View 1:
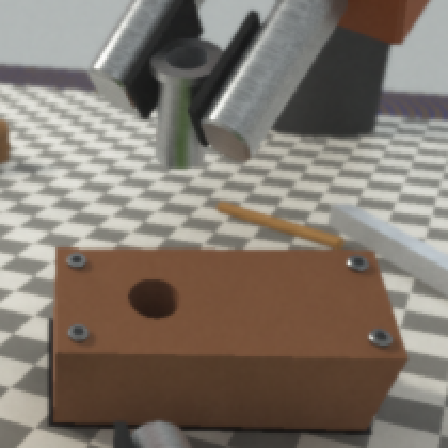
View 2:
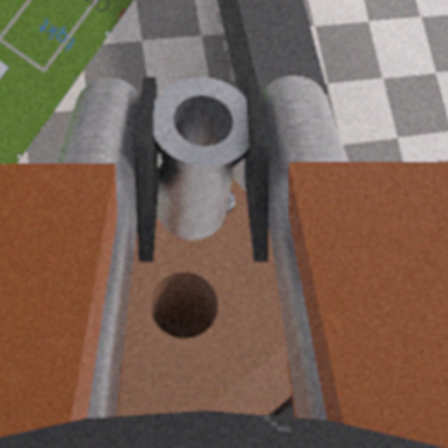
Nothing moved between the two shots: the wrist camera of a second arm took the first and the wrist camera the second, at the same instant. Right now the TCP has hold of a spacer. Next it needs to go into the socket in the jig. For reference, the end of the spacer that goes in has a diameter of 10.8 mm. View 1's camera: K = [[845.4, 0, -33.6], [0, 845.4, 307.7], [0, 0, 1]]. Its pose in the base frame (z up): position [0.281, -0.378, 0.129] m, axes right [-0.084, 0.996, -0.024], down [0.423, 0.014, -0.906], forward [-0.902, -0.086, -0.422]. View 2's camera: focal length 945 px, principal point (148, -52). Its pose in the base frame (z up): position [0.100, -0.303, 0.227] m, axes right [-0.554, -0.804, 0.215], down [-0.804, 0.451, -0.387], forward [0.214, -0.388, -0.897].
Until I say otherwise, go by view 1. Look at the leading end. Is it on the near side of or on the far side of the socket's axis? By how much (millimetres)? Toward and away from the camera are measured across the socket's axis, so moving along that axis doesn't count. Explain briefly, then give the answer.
View 1: leading end at (179, 154), socket at (154, 298)
View 2: leading end at (191, 207), socket at (184, 304)
Let g be the gap along the axis, d the offset away from view 1's camera, and s the offset to the right in view 1
s ≈ -0.1 mm
In view 1 it looks 32.2 mm out along the axis: 0.65 g + 0.76 d = 32.2
In view 2 it looks 14.1 mm out along the axis: 0.41 g - 0.84 d - 0.36 s = 14.1
Solving: g = 44.0 mm, d = 4.7 mm
Answer: far side, 4.7 mm
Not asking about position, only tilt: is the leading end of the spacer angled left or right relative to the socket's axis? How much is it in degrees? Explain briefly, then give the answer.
Leading end at (179, 154)
20 mm back along its center line: (185, 74)
If it were straight, that would be at (193, 77)
The difference has a component of 8.0 px left
At about 5.07 px/mm, that's 8.0 / 5.07 = 1.6 mm
Its back end leans asin(1.6 / 20) = 5° that way, so its leading end points right
Answer: right, 5°
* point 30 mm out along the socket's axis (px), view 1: (169, 215)
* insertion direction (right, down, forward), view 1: [0.06, 0.63, 0.78]
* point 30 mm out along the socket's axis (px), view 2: (180, 228)
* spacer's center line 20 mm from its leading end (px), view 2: (201, 136)
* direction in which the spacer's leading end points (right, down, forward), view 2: [-0.04, 0.70, 0.71]
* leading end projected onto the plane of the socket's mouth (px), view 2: (195, 325)
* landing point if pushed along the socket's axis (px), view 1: (156, 285)
